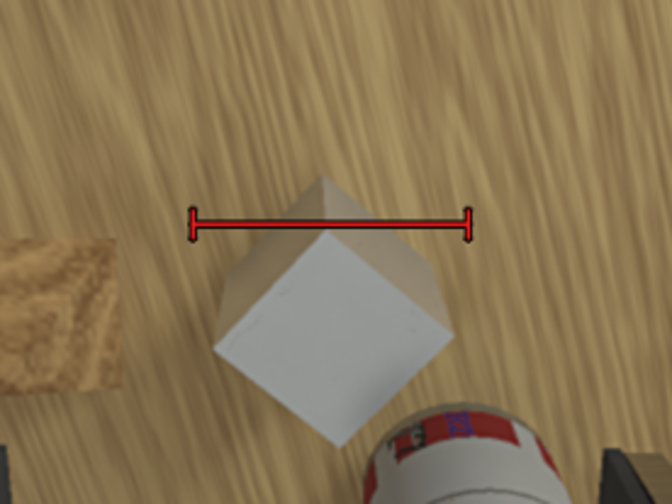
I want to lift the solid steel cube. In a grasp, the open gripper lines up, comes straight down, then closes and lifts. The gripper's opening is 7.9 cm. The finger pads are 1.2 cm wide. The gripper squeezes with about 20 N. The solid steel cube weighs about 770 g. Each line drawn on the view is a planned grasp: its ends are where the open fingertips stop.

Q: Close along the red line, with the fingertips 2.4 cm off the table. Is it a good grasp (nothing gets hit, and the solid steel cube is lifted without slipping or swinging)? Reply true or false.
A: false
